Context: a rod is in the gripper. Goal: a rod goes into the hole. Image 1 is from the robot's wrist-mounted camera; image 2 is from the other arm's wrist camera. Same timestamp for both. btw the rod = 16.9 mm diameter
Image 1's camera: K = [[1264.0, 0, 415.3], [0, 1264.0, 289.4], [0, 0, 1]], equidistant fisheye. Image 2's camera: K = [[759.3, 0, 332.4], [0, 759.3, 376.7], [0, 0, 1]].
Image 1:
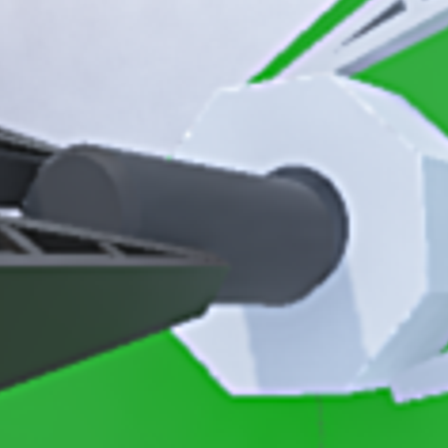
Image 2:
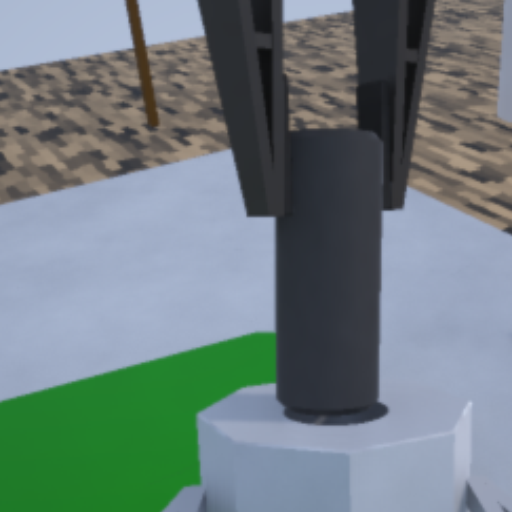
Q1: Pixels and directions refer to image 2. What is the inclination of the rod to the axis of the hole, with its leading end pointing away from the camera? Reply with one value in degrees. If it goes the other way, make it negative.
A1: -2
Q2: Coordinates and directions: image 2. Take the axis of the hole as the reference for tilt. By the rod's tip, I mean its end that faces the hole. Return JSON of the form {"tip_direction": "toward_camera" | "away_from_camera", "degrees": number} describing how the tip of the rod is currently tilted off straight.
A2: {"tip_direction": "toward_camera", "degrees": 2}
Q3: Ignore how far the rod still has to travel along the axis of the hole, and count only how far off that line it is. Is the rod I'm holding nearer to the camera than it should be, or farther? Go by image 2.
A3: It's farther than it should be.
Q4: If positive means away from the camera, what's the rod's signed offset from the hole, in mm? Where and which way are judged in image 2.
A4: +1.5 mm
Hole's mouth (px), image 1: (291, 229)
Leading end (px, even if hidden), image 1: (283, 243)
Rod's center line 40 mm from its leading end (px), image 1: (87, 223)
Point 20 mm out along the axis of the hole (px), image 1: (209, 221)
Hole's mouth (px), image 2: (336, 410)
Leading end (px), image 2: (327, 405)
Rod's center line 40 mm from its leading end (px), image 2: (328, 153)
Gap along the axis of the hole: 0.5 mm
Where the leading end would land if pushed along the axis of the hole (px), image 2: (327, 408)
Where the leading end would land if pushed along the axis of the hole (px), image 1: (285, 243)
